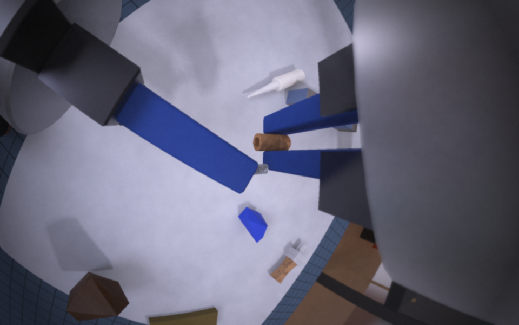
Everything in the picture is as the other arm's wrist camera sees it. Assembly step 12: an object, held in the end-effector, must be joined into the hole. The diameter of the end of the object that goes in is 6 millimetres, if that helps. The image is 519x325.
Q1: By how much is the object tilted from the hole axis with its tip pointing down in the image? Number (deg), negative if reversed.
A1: -1
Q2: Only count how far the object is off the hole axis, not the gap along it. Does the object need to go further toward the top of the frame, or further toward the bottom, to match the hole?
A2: Further toward the top
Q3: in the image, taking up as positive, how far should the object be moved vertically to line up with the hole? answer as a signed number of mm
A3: +16.2 mm
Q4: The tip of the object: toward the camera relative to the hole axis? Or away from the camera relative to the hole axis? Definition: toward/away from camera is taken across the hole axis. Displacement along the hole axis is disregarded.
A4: Toward
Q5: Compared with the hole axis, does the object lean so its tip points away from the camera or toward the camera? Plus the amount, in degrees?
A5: Can't tell exactly from this view: somewhere between 18° toward and 11° away. I'd look again from closer, or from another side.
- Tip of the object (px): (266, 168)
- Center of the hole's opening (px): (257, 142)
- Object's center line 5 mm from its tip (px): (258, 169)
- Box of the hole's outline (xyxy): [254, 137, 259, 147]
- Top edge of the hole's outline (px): (257, 137)
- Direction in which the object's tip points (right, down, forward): [0.87, -0.04, 0.48]
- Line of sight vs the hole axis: 62°
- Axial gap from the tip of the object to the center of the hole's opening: 0.2 mm
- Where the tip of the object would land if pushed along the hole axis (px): (266, 168)
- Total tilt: 2°
